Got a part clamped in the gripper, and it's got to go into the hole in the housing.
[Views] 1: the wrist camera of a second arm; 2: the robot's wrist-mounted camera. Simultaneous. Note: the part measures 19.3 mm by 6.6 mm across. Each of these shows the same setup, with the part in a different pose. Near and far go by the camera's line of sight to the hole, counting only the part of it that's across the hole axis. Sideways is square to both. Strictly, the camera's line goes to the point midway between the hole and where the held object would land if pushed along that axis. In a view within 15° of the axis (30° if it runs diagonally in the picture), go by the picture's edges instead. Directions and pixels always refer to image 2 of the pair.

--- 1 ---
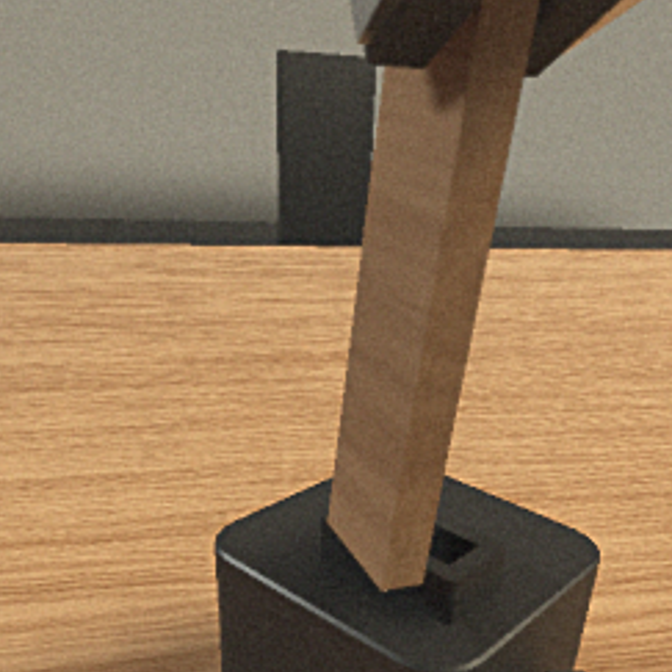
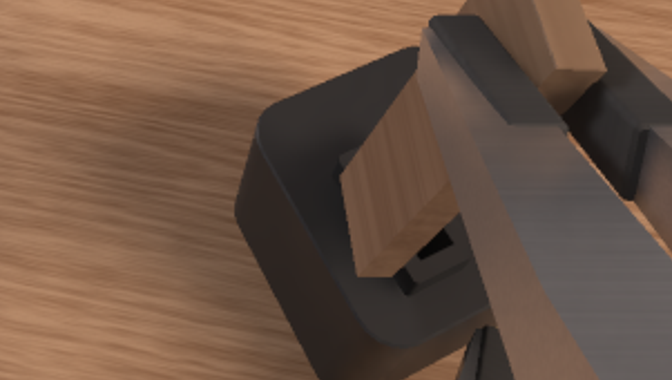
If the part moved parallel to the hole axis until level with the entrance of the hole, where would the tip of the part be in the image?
x=363, y=226

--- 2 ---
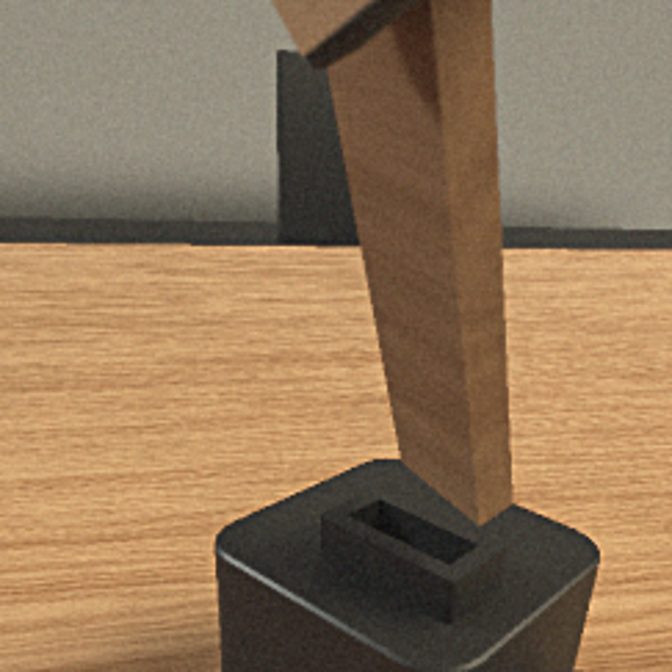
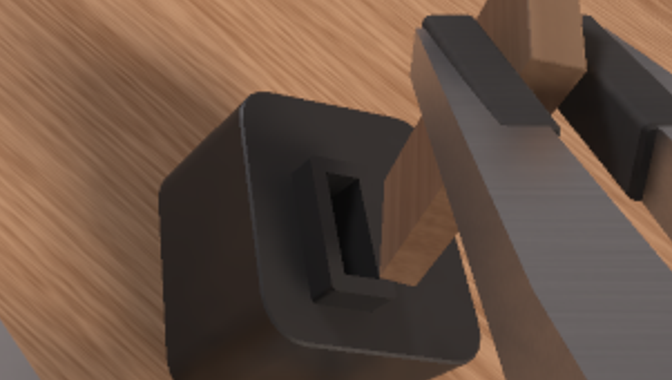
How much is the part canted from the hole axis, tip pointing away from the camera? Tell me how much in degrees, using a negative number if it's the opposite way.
20
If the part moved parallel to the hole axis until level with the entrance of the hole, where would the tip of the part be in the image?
x=374, y=247

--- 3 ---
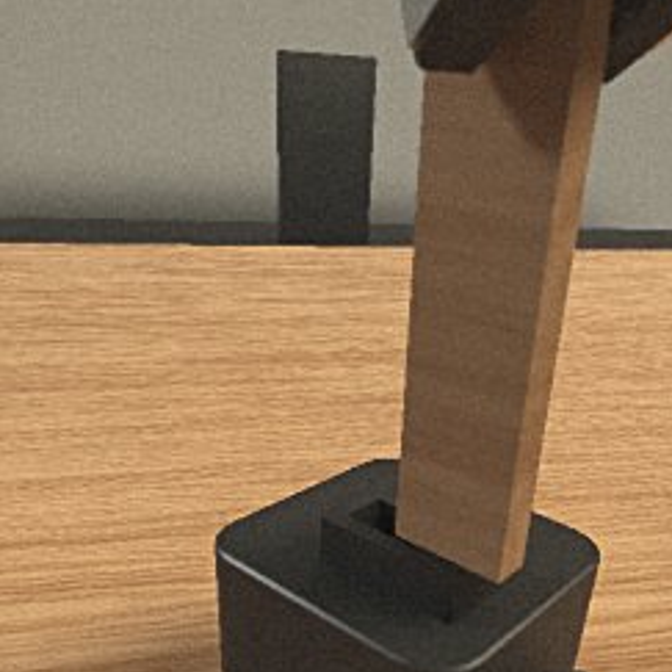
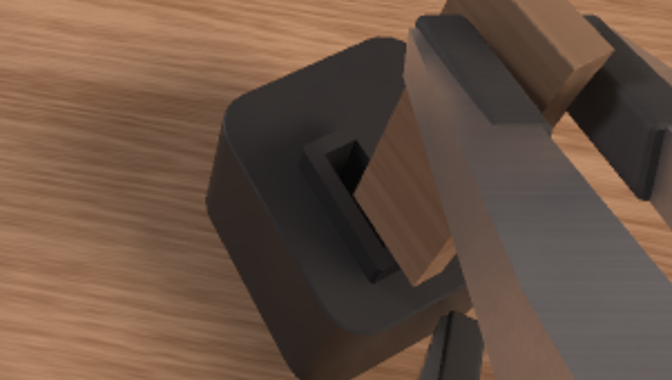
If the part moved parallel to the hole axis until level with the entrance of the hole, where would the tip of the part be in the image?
x=395, y=233
